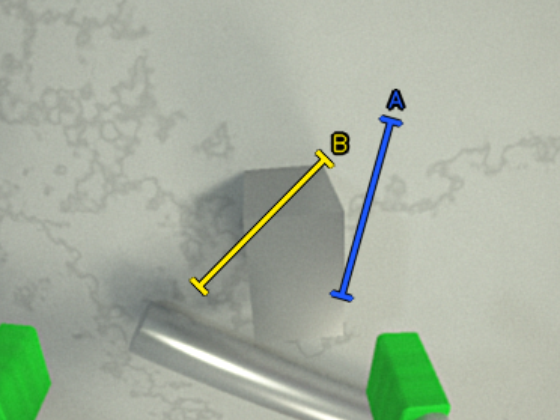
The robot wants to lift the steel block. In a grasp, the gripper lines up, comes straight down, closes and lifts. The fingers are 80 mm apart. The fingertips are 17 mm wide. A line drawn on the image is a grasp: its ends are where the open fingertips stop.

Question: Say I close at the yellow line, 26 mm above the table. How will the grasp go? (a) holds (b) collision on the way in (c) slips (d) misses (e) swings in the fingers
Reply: c
